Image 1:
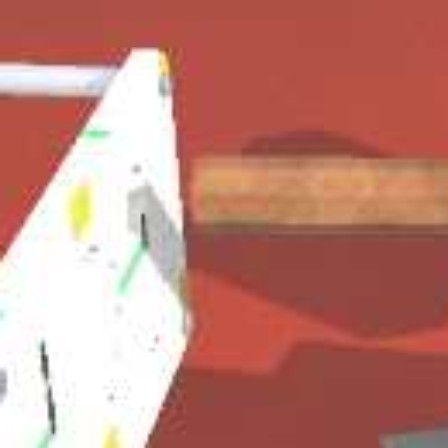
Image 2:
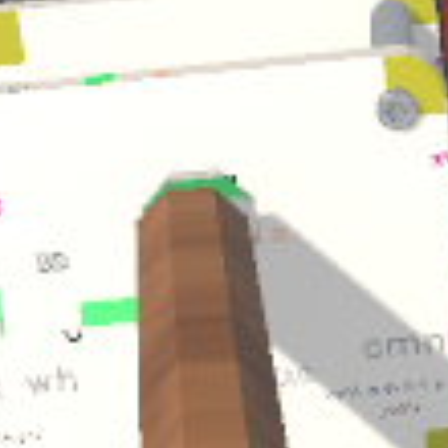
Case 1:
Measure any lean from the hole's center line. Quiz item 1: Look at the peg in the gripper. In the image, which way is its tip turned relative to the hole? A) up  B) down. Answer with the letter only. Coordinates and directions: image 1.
B
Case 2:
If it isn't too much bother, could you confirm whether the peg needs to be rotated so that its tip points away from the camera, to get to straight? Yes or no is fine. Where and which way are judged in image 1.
Yes
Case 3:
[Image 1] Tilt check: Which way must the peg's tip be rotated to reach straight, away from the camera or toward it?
The tip must be rotated 5° away from the camera.
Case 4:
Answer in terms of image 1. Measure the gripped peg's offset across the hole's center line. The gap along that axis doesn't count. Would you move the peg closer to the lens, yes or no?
No
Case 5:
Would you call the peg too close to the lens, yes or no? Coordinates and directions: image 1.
Yes
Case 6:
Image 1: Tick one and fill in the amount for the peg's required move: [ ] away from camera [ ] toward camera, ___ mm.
Away from camera, 0.8 mm
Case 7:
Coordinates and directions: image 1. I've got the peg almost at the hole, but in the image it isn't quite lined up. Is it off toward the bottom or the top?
top
